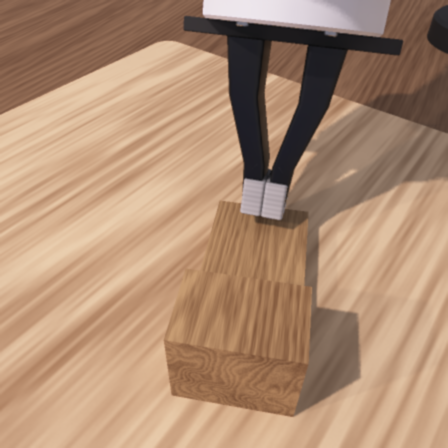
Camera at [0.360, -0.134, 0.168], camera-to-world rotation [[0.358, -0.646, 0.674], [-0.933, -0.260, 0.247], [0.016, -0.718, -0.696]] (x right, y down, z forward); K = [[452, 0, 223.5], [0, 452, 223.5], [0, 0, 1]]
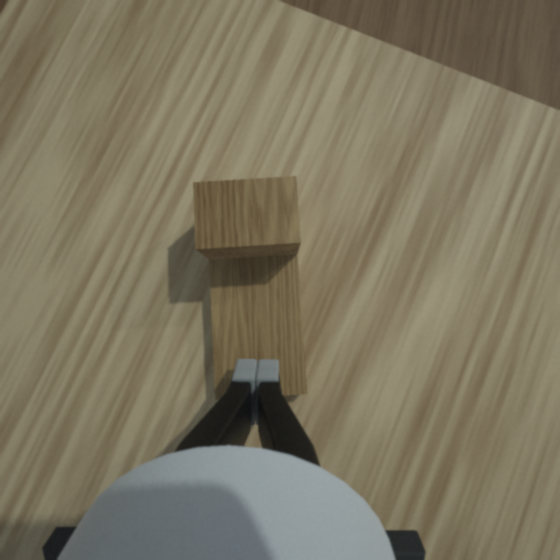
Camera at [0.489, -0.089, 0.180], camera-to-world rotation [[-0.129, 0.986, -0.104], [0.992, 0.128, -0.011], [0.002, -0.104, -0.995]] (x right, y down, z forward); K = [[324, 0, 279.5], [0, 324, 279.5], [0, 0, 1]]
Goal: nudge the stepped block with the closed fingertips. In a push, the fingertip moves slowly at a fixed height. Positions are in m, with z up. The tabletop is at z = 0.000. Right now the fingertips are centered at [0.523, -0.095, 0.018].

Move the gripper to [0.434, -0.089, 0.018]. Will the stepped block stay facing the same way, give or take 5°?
No.

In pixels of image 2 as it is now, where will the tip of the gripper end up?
[293, 207]

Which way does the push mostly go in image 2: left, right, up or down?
up

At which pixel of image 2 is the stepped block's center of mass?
[253, 266]

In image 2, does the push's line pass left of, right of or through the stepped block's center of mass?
Right of it

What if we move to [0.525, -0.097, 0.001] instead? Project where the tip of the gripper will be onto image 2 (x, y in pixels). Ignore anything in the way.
[255, 378]
